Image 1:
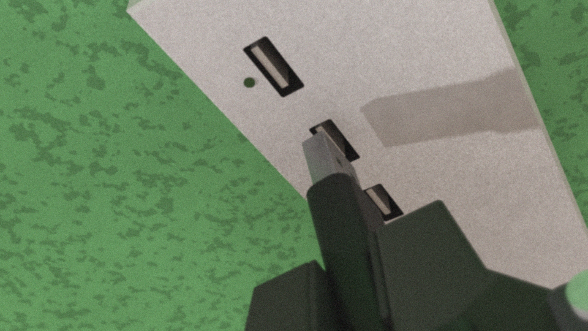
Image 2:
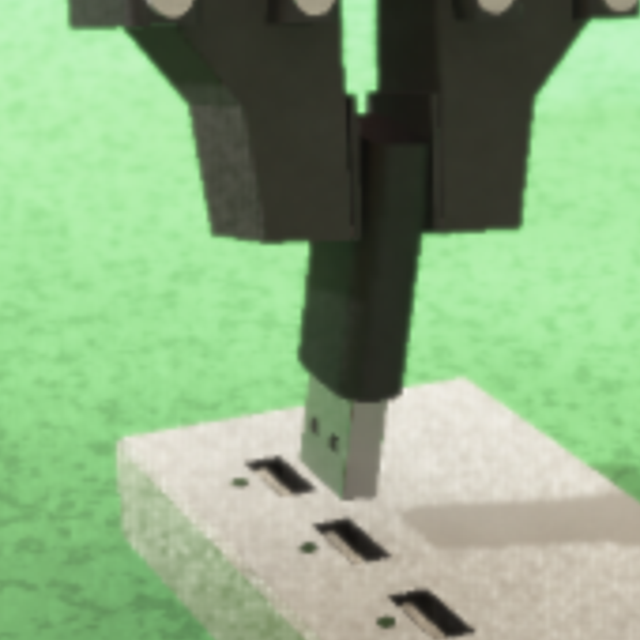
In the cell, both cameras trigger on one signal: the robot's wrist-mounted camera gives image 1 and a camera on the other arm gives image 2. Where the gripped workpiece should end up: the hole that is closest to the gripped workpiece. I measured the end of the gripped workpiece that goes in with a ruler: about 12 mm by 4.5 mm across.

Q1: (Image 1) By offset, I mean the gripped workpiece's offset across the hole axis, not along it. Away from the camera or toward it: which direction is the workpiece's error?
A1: Toward the camera.

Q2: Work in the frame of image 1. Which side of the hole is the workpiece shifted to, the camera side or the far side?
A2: The camera side, 3.2 mm.

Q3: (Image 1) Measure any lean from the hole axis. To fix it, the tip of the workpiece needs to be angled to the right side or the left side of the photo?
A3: It needs to be angled to the right side.

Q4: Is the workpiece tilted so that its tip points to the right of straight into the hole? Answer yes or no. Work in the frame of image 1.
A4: no

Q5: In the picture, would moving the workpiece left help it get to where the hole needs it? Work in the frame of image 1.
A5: No

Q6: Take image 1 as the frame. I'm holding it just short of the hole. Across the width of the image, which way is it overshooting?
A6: To the left.

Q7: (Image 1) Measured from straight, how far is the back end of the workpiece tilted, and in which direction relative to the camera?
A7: 2°, toward the camera

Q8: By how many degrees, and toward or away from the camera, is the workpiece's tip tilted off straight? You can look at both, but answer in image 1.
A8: 2 degrees, away from the camera.

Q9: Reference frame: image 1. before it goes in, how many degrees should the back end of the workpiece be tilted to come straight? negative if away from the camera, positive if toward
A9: -2°
